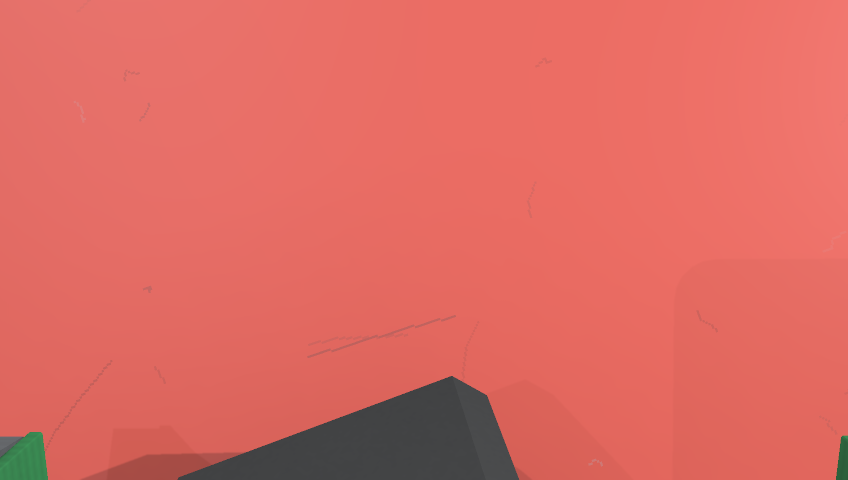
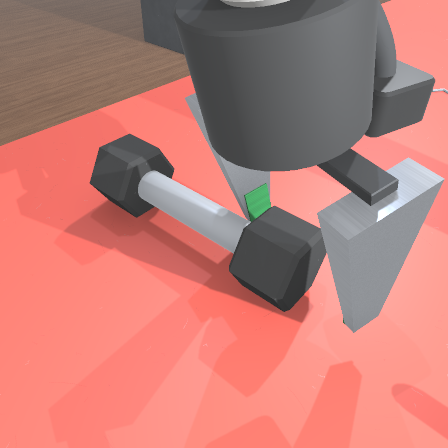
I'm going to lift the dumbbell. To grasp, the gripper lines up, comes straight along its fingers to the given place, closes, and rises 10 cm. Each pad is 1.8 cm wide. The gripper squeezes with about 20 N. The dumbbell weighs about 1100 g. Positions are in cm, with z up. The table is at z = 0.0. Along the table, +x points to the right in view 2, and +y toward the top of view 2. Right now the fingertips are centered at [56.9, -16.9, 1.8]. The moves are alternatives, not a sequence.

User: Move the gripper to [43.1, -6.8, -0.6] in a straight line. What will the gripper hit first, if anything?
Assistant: The dumbbell

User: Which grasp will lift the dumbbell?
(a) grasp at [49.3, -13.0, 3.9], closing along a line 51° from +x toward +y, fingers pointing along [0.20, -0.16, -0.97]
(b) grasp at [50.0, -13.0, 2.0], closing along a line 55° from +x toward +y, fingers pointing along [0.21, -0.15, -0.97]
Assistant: (b)

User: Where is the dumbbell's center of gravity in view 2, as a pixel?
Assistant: [197, 212]

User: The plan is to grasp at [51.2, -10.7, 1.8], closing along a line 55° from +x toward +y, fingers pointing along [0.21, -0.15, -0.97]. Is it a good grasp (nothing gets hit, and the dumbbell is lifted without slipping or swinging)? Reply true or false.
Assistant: true

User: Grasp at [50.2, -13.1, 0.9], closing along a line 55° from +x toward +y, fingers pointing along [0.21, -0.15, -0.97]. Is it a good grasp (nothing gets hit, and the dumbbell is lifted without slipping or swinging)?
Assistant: Yes

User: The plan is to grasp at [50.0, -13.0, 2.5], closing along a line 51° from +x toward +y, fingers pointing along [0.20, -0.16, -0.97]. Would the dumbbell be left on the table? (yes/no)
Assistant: no
